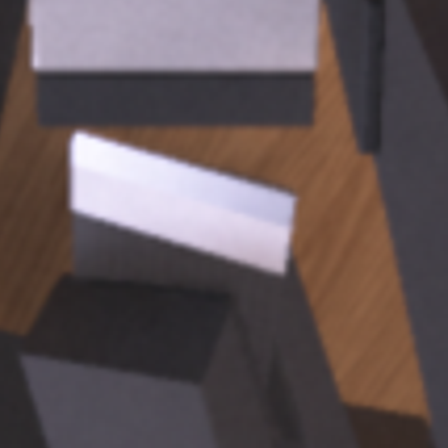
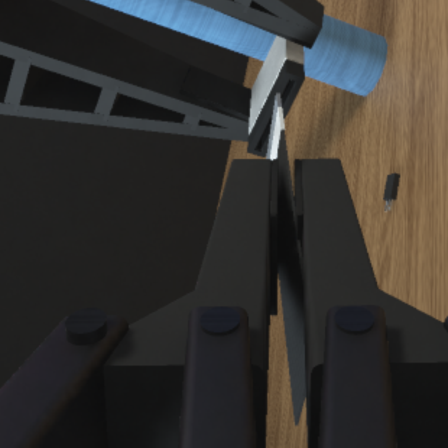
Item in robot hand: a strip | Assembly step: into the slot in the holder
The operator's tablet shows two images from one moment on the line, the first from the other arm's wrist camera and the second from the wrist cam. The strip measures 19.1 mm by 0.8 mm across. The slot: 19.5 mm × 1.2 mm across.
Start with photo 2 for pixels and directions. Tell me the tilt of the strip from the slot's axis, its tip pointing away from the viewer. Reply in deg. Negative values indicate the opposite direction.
-5
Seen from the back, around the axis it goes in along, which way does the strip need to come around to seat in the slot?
Clockwise
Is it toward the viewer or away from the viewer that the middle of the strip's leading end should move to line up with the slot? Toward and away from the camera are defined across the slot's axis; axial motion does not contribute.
Away
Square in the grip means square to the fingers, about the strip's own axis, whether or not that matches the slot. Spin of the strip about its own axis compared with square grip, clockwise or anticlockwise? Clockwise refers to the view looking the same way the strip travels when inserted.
Clockwise
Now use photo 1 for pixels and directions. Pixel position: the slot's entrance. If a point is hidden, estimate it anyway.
x=175, y=106
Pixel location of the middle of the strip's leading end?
x=183, y=160
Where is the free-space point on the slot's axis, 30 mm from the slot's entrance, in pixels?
x=175, y=370
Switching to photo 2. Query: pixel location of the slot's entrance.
x=275, y=116
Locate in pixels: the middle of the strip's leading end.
x=272, y=128
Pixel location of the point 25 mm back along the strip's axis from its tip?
x=284, y=229
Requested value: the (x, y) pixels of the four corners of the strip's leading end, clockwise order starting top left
x=276, y=93, x=279, y=93, x=269, y=161, x=265, y=161
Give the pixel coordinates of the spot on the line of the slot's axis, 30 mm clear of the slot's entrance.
x=272, y=223
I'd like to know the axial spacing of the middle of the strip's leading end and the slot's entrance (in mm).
4.9 mm
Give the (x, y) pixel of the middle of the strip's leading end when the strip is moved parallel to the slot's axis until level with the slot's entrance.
x=273, y=113
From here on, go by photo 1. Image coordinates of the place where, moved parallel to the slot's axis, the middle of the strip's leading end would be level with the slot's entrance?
x=183, y=113
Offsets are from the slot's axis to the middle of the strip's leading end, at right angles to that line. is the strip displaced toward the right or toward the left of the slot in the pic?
toward the right
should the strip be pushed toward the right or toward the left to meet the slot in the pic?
toward the left
